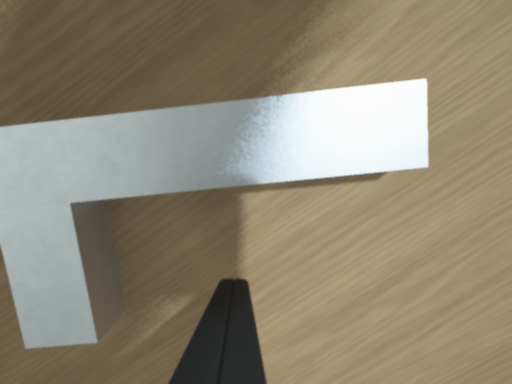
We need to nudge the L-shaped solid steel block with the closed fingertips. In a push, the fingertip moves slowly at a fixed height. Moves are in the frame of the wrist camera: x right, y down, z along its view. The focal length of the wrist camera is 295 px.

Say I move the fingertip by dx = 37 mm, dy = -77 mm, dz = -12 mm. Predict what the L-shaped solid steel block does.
It slides, and turns counterclockwise by about 25° (seen from above).
